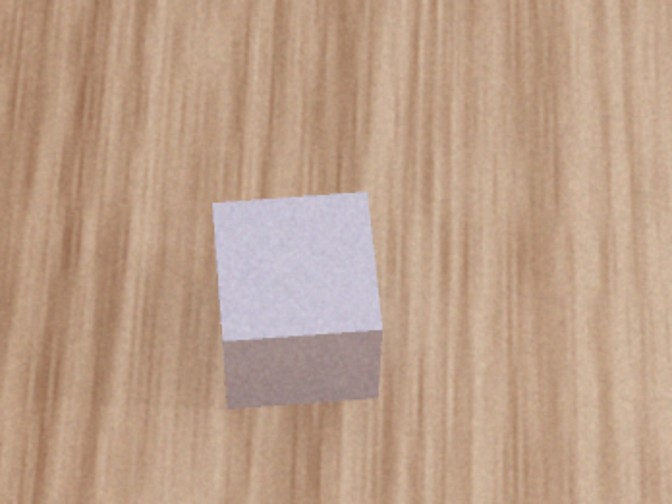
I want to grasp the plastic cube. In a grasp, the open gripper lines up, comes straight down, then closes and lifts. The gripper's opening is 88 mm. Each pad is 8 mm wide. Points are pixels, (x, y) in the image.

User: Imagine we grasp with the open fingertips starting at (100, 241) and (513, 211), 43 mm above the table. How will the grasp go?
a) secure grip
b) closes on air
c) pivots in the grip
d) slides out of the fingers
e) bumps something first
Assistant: b
